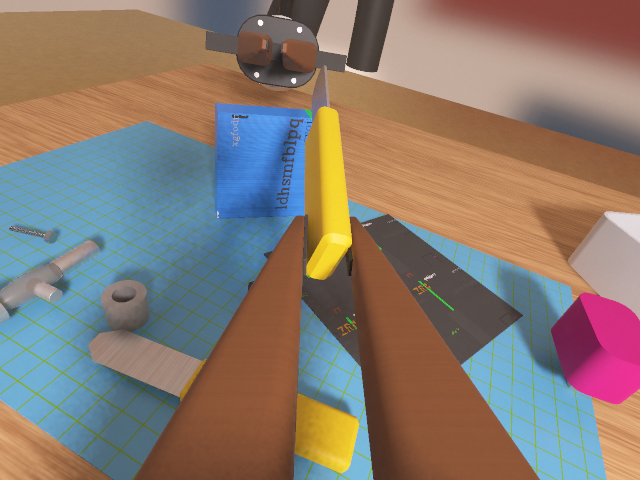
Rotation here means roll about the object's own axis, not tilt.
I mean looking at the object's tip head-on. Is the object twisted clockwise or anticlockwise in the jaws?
Anticlockwise
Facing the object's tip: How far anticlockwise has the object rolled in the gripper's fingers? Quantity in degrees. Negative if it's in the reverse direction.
+19
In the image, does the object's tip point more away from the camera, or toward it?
Away
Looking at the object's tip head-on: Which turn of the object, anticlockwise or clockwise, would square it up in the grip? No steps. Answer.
Clockwise
